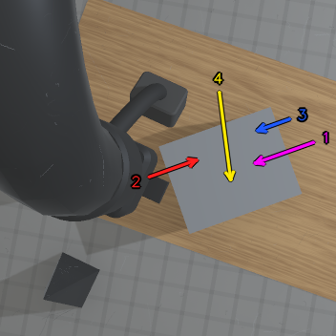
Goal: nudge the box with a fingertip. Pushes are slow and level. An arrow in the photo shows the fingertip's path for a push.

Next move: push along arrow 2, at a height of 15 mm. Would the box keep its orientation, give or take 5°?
No.

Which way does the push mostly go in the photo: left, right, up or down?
right

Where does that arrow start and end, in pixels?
From (149, 176) to (196, 160)
